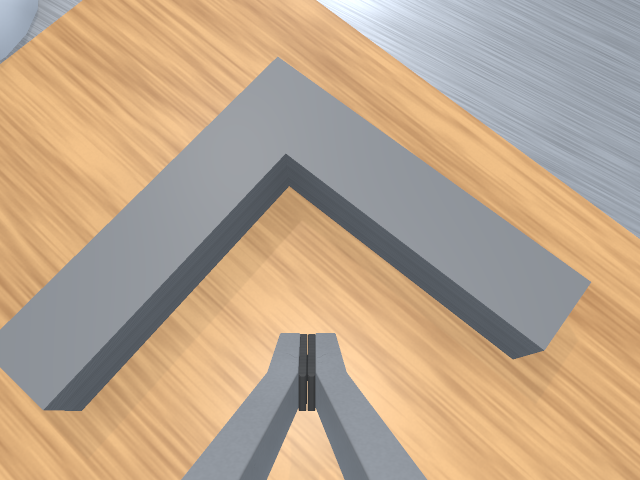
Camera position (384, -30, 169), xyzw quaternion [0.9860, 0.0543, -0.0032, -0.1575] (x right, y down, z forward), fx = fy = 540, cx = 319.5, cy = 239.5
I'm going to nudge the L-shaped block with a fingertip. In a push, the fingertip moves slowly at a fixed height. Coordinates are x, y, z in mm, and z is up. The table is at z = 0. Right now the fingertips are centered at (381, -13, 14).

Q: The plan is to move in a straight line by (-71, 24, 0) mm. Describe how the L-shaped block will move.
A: It slides, and turns clockwise by about 25° (seen from above).

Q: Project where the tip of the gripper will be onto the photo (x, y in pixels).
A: (81, 243)
